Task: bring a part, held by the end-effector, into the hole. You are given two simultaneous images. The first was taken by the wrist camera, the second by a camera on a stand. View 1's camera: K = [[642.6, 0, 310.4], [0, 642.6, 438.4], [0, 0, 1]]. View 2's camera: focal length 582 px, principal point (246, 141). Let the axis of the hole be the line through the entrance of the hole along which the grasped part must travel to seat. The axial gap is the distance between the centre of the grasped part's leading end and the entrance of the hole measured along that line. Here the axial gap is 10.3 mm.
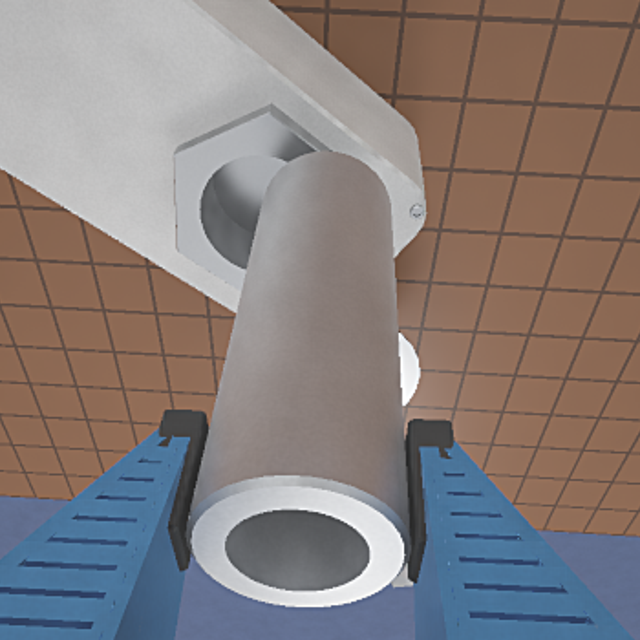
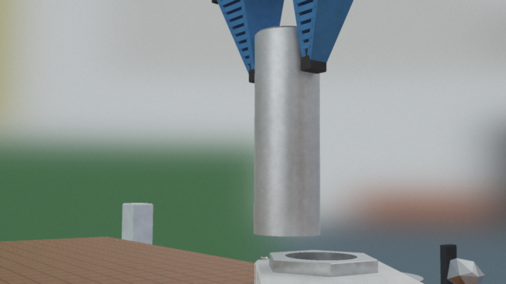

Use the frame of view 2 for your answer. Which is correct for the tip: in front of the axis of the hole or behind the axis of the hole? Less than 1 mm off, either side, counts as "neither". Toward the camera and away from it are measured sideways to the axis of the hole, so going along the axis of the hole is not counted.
behind
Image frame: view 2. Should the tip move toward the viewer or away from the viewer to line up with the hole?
toward
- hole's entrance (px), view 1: (262, 218)
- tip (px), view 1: (326, 216)
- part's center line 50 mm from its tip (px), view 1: (316, 328)
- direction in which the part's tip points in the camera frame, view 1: [0.06, -0.72, 0.69]
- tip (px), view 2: (286, 233)
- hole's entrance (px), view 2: (321, 256)
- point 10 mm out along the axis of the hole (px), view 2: (320, 236)
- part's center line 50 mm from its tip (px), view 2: (287, 139)
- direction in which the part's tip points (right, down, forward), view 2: [-0.01, 1.00, -0.08]
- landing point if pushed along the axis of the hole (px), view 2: (286, 253)
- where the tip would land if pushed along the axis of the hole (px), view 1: (327, 199)
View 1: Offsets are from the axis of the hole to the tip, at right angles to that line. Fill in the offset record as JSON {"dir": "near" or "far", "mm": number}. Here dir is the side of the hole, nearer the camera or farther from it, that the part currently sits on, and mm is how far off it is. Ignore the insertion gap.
{"dir": "near", "mm": 9.5}
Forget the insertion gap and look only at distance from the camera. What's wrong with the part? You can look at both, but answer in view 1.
Too close to the camera.
